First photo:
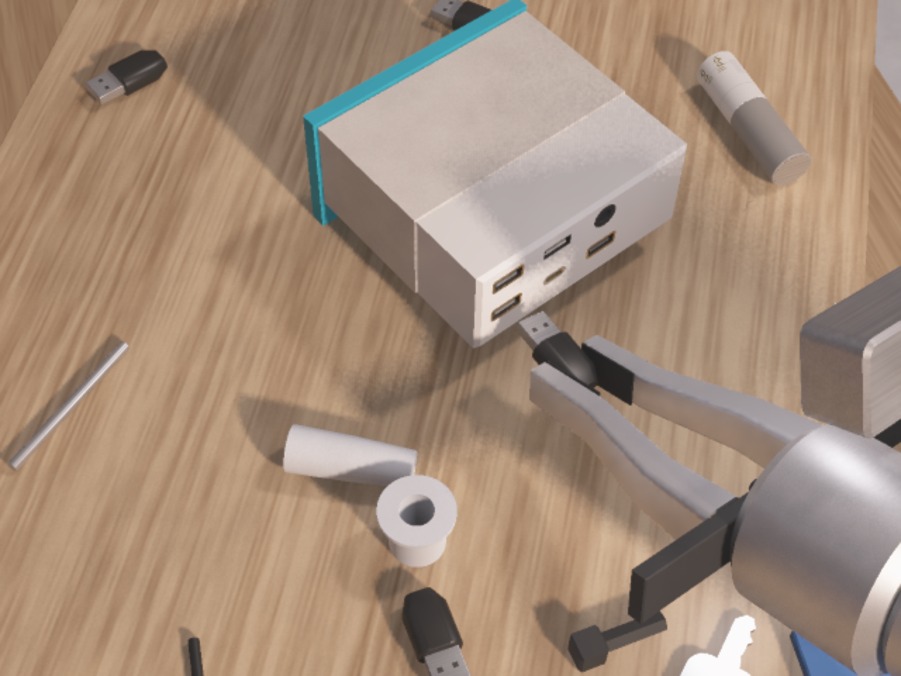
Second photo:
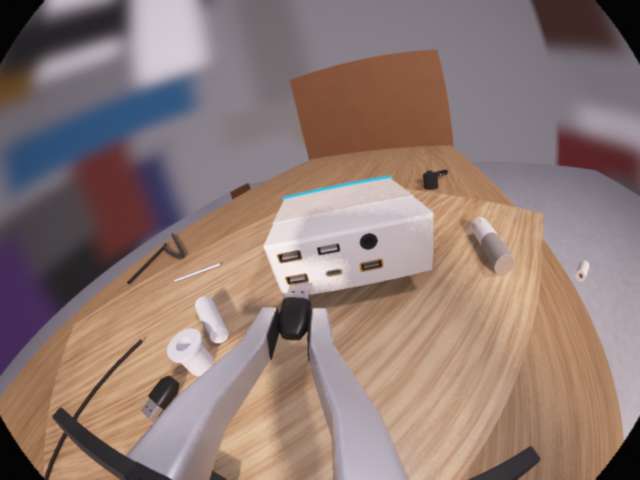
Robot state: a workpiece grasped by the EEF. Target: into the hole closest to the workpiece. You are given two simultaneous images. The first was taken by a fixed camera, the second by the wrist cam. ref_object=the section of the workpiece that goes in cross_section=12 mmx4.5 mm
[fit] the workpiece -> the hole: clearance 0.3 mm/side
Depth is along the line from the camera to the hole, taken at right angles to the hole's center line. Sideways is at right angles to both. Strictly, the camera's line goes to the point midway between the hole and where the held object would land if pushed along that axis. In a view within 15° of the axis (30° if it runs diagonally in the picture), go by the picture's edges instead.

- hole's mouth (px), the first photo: [506, 307]
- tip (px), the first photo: [529, 320]
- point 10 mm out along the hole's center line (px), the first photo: [524, 324]
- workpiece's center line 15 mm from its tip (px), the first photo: [554, 349]
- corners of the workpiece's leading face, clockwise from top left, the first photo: [518, 321], [543, 310], [539, 318], [514, 329]
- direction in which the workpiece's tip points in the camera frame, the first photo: [-0.57, -0.71, 0.42]
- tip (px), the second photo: [299, 287]
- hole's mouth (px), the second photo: [297, 279]
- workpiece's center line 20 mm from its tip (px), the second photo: [294, 314]
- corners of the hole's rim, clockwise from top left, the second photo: [286, 277], [305, 274], [307, 280], [288, 284]
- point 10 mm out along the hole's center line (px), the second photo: [295, 289]
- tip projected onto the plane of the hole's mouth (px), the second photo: [300, 278]
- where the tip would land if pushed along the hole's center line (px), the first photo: [511, 303]
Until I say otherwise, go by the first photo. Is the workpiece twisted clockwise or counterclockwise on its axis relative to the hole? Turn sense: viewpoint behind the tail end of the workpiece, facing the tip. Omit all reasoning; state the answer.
clockwise
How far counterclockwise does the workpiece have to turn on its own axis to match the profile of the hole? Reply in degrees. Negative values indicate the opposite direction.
12
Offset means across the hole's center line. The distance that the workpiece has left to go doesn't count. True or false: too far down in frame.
False
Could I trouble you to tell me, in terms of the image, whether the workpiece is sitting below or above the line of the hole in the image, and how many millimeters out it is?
Above, 2.3 mm
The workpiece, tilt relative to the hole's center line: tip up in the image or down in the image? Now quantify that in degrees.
6° up
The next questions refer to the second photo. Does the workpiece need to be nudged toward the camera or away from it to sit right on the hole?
Away from it
